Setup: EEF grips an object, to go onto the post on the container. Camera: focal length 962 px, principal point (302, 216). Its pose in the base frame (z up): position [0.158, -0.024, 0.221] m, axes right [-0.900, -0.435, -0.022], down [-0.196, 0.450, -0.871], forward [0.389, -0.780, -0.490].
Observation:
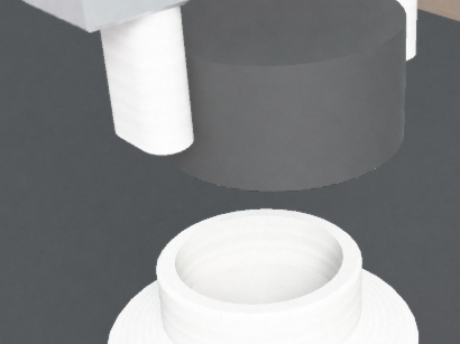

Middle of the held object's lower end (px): (283, 133)
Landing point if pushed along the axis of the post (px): (287, 258)
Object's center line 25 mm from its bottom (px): (277, 17)
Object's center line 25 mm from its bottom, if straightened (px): (279, 16)
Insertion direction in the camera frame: [0.02, 0.87, 0.49]
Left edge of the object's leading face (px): (163, 139)
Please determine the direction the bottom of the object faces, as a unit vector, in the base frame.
[0.00, -0.03, -1.00]
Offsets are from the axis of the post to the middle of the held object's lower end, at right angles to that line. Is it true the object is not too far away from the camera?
Yes
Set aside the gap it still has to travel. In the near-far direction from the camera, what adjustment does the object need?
Move it farther from the camera.
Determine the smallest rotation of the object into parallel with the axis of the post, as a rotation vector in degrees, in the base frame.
[2, 0, 0]
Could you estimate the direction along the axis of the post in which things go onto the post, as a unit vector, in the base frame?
[0.00, 0.00, -1.00]
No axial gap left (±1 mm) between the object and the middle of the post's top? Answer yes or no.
No
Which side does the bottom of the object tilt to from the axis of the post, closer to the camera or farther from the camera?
Farther
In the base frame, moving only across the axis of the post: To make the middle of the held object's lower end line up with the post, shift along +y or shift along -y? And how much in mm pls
+y, 1.9 mm
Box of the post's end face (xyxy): [160, 209, 357, 313]
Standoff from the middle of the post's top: 30.6 mm
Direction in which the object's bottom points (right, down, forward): [0.03, 0.86, 0.52]
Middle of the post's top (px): (259, 256)
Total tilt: 1.8°
